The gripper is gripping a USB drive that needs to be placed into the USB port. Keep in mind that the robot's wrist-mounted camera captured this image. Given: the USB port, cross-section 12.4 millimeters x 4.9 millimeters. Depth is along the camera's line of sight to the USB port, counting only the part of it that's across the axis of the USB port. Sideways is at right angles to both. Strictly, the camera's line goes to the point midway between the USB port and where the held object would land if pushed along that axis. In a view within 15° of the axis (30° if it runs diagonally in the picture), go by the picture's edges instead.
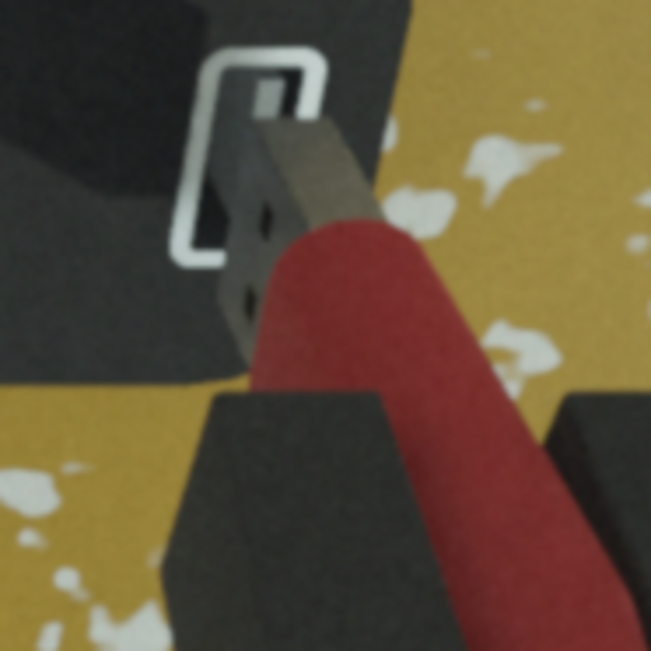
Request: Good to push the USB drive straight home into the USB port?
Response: Yes. It's lined up and straight, so push it straight in.
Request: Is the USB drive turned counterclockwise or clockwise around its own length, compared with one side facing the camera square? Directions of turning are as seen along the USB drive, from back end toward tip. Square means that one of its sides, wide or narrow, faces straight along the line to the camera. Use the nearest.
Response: Clockwise
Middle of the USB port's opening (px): (246, 160)
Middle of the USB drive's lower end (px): (271, 208)
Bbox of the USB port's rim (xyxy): [187, 64, 307, 251]
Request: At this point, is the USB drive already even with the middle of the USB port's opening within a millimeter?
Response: No
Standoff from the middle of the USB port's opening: 0.54 cm
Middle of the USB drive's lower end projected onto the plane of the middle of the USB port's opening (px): (246, 160)
